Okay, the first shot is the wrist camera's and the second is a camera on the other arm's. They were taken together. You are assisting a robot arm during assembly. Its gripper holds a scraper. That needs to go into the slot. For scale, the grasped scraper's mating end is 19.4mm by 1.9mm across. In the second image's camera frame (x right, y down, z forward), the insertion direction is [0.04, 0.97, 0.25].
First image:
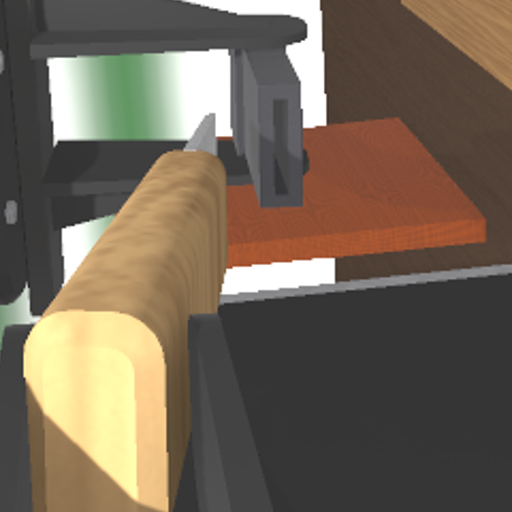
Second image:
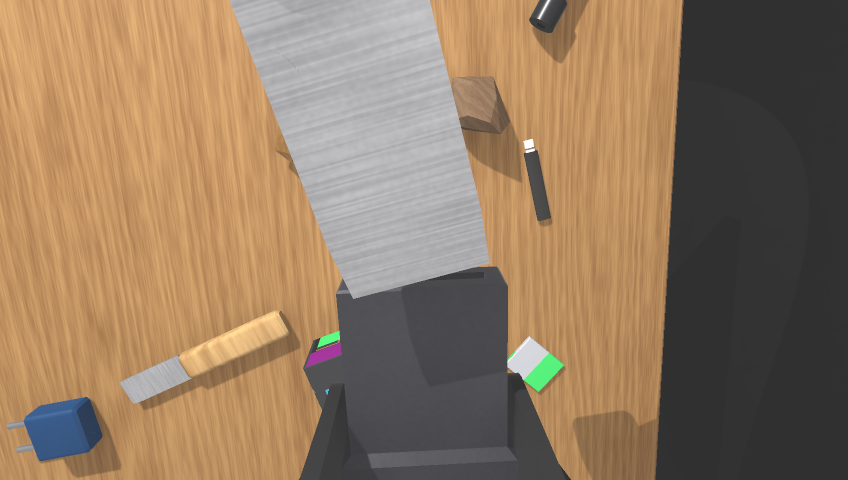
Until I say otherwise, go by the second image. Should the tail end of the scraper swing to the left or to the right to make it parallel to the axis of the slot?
Right
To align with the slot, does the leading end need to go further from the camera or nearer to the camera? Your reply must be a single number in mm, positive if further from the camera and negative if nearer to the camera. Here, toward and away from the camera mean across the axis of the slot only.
13.5
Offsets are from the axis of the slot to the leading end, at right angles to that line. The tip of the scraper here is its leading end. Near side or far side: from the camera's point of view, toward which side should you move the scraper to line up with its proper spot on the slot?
Far side
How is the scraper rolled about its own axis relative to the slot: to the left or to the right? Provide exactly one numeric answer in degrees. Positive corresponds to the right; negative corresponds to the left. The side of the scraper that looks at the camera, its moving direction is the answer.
-1
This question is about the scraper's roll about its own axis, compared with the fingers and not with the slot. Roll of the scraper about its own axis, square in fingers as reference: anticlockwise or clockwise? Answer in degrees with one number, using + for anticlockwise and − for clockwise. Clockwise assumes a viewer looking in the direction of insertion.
-2
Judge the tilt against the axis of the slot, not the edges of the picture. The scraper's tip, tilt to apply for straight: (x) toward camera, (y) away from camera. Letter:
x
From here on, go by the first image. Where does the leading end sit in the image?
[214, 159]
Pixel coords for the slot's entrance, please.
[281, 147]
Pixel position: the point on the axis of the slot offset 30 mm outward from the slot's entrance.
[306, 216]
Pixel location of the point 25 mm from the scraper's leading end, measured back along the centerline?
[203, 185]
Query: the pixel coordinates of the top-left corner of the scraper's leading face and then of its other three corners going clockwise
[210, 112], [215, 112], [217, 207], [212, 207]
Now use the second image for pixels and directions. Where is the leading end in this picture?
[420, 279]
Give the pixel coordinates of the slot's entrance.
[421, 277]
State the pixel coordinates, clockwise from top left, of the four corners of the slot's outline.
[358, 277], [483, 271], [486, 277], [356, 283]
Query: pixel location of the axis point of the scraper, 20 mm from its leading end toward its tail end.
[373, 131]
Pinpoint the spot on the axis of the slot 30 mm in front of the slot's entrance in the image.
[413, 81]
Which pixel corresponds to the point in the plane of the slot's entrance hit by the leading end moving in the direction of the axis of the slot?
[422, 313]
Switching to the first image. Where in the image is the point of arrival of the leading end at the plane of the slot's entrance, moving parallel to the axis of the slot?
[212, 150]
